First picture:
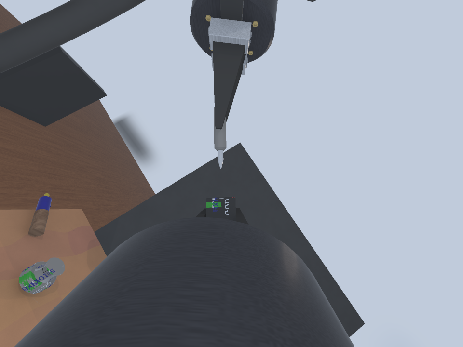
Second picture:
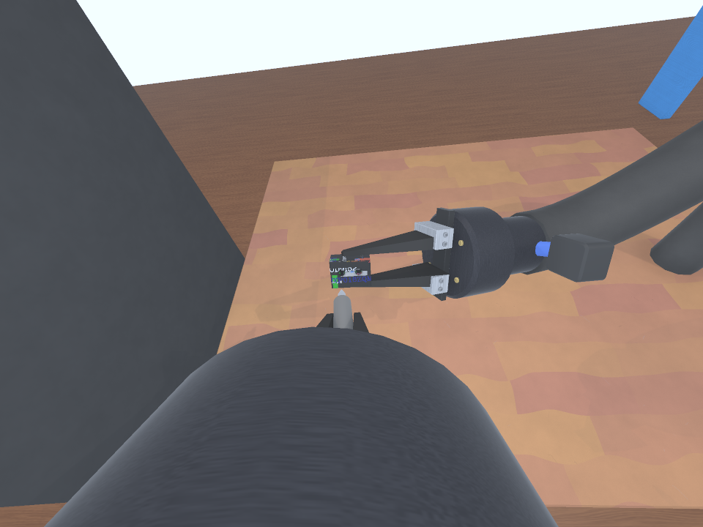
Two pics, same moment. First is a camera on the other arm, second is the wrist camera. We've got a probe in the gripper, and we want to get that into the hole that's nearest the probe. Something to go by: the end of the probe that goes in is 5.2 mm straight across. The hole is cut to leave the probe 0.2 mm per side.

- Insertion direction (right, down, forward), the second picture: [0.01, -0.35, 0.94]
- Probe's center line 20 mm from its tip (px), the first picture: (220, 147)

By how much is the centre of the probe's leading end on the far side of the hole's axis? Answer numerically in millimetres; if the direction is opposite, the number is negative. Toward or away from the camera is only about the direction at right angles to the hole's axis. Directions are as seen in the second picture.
1.5

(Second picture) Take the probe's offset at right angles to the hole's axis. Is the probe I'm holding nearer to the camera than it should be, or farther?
It's farther than it should be.
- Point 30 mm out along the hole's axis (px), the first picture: (222, 164)
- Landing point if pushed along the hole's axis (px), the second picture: (342, 275)
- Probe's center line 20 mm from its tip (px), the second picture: (342, 303)
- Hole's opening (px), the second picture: (341, 273)
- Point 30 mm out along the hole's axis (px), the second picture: (339, 290)

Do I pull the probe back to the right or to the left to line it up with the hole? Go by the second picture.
left

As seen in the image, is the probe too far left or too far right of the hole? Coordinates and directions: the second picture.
Too far right

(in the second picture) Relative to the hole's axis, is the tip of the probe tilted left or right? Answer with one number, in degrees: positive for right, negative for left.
-4

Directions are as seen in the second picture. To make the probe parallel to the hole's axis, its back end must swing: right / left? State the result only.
Left
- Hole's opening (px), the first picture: (223, 197)
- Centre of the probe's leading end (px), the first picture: (220, 168)
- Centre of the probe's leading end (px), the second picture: (341, 289)
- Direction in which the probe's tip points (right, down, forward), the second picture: [-0.06, -0.35, 0.94]
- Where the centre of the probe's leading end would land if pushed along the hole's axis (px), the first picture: (221, 197)
